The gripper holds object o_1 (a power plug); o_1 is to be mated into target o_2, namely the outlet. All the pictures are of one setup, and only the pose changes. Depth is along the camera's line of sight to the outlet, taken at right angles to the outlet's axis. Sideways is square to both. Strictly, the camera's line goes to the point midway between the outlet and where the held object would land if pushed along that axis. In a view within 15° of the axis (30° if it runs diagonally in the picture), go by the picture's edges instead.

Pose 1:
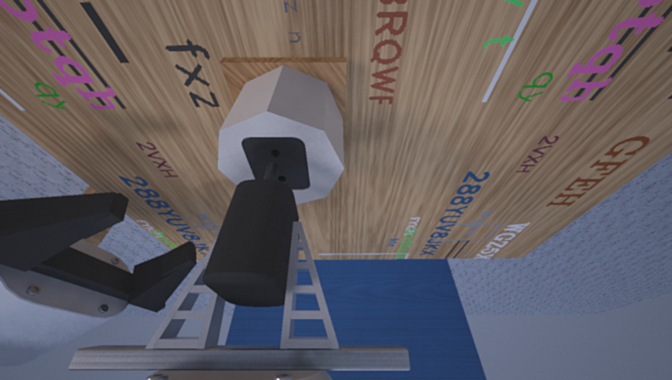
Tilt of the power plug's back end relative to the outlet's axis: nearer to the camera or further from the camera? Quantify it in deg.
0°
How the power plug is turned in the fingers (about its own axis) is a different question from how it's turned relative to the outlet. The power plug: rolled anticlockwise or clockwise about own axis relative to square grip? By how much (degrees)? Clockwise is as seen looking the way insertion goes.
0°
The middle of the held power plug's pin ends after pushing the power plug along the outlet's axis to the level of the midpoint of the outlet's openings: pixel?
(279, 166)

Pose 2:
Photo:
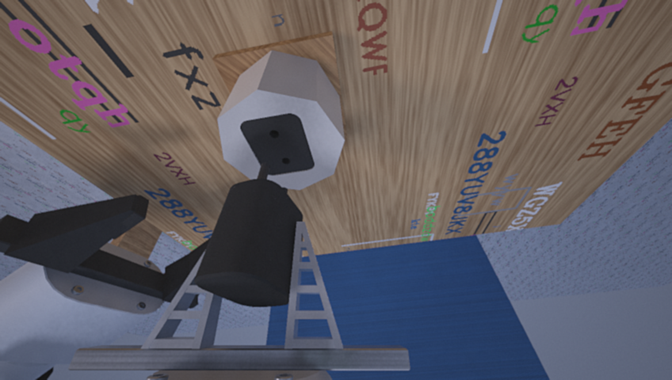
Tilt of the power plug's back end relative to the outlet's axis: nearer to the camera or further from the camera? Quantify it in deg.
further, 1°
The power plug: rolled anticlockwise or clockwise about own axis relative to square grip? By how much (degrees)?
anticlockwise, 18°
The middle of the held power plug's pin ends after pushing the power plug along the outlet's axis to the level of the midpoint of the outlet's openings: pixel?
(279, 156)

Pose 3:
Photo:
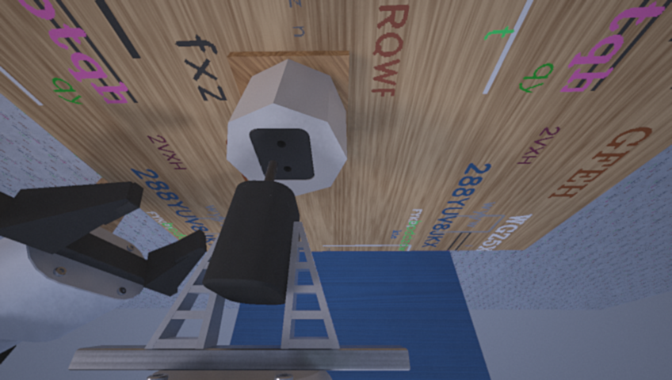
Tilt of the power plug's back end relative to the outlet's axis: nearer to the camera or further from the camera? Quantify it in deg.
further, 3°
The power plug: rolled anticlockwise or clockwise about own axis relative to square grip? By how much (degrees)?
0°
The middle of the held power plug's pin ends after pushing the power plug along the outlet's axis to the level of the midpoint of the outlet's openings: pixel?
(283, 153)

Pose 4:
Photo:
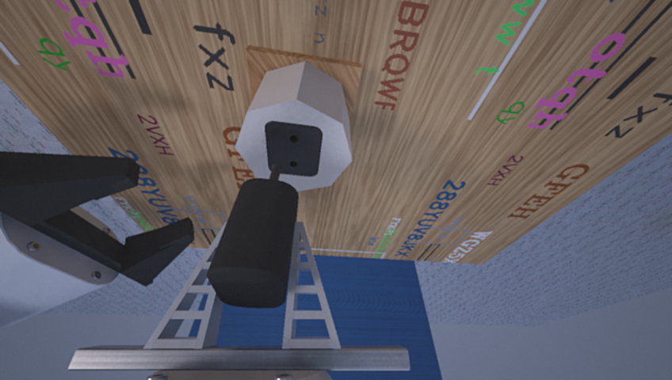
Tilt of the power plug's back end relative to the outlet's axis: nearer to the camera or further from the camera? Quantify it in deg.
nearer, 2°
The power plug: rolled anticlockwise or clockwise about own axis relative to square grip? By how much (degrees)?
clockwise, 10°
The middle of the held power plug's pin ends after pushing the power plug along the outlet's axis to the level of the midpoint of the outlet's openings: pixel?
(283, 151)

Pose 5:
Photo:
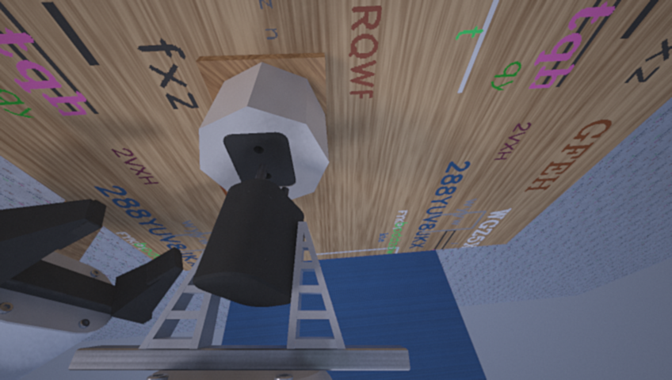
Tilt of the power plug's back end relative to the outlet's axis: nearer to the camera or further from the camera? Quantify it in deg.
further, 2°
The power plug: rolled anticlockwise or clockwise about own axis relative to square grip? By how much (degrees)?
anticlockwise, 24°
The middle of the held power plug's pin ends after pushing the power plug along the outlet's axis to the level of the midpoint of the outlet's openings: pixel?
(276, 165)

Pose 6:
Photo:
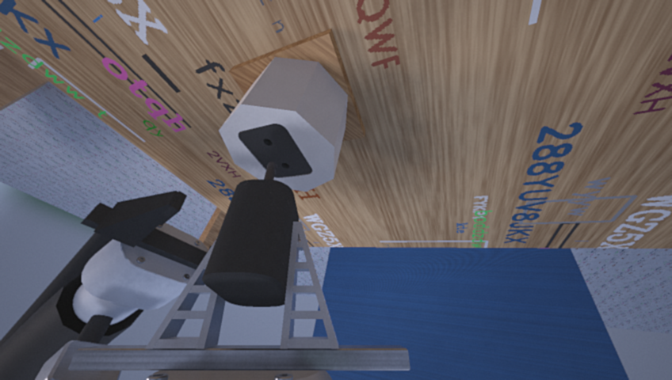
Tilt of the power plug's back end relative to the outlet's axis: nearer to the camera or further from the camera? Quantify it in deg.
nearer, 8°
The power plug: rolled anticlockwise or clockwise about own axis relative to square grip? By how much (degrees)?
0°
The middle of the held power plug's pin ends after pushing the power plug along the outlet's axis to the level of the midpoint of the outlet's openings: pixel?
(286, 153)

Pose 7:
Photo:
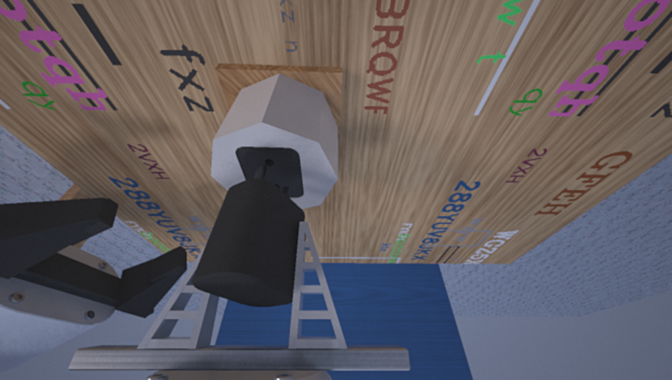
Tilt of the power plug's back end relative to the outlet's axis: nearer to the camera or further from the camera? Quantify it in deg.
0°
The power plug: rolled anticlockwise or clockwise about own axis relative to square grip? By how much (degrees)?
anticlockwise, 28°
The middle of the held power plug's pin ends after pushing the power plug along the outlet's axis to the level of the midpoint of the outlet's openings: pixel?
(276, 171)

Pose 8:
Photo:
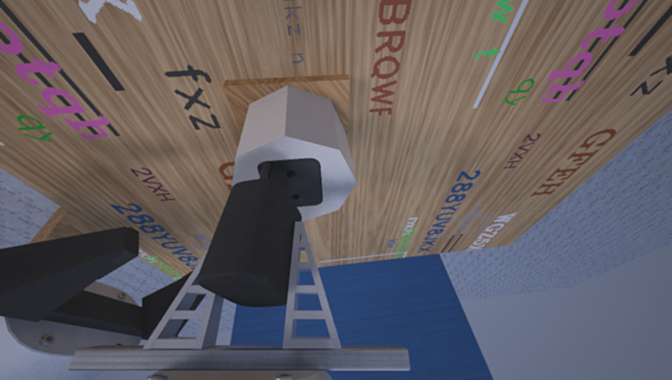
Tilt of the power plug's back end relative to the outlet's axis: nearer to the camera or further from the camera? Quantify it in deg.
further, 2°
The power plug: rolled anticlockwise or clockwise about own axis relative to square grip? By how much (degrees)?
anticlockwise, 12°
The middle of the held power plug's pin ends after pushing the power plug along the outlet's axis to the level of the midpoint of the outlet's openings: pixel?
(275, 177)
